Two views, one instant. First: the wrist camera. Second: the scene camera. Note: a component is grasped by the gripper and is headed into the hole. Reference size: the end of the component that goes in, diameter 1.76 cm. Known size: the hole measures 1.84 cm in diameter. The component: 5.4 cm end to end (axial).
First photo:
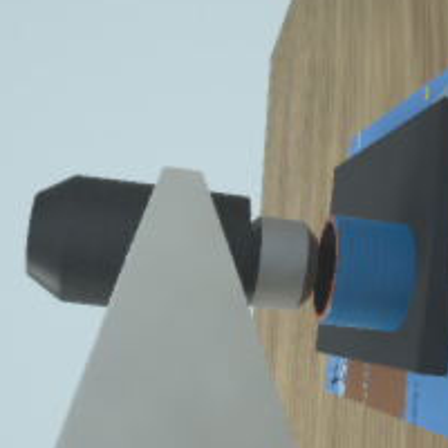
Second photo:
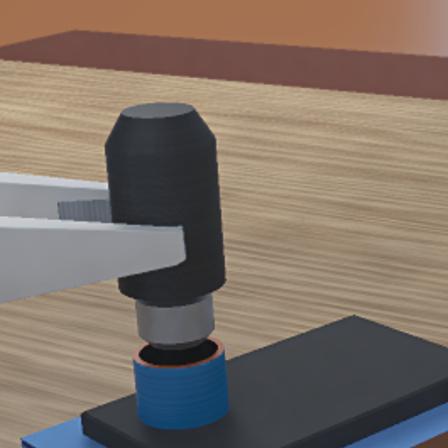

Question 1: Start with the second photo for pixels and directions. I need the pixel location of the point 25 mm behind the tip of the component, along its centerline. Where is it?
(168, 237)
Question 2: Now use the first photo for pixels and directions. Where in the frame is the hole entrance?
(324, 268)
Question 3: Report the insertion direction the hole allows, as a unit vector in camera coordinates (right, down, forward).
[0.99, 0.11, 0.09]
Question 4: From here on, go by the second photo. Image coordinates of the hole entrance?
(178, 350)
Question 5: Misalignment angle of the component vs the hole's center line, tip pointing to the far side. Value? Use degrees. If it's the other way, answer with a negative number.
0
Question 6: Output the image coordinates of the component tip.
(177, 340)
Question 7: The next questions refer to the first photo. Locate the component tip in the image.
(311, 268)
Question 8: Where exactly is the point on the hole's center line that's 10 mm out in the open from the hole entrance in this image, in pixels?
(274, 262)
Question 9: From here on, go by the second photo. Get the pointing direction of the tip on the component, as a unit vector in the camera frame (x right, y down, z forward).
[0.03, 0.94, 0.33]
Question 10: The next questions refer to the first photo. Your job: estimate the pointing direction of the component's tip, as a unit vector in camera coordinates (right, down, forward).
[0.99, 0.12, 0.09]
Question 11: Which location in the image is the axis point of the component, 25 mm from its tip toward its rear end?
(183, 252)
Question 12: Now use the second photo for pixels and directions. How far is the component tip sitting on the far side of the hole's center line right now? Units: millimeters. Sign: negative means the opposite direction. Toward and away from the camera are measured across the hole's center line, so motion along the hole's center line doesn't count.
0
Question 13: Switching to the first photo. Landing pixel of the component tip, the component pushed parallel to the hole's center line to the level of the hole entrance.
(324, 269)
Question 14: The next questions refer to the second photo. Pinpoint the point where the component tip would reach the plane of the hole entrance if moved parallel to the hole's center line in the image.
(178, 350)
